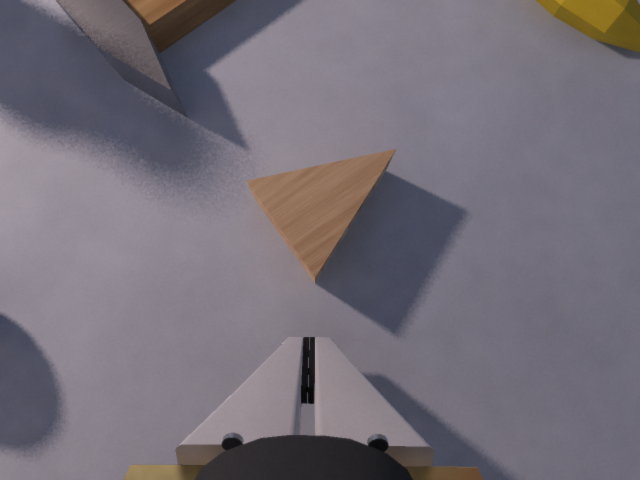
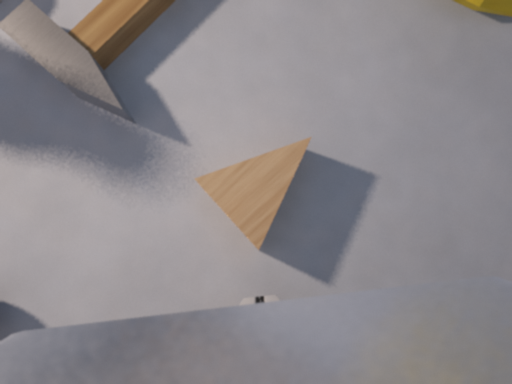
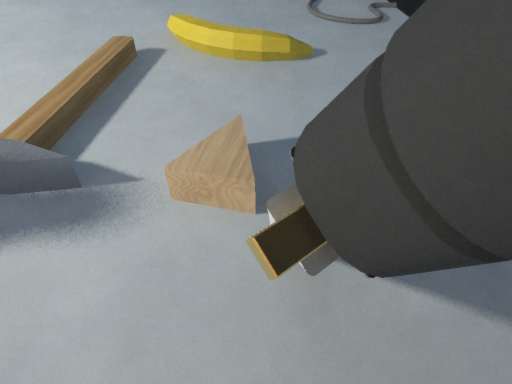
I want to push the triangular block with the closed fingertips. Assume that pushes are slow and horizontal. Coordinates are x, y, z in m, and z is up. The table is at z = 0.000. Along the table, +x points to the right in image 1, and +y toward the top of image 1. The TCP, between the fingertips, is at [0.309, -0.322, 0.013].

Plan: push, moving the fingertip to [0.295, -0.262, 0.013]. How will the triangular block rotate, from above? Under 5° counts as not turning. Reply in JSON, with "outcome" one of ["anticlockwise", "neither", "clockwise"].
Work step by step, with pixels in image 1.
The push goes from [309, 344] to [278, 205].
In image 1, it goes mostly up.
The center of mass is at [319, 208].
The push's line passes left of the center of mass.
Pushing up, left of the center of mass, turns it clockwise.
Answer: {"outcome": "clockwise"}

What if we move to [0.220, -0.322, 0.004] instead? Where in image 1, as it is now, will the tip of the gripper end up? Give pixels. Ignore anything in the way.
[104, 343]

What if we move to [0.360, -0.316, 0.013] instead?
[427, 328]

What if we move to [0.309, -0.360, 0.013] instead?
[308, 445]

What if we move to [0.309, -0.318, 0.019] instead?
[309, 333]
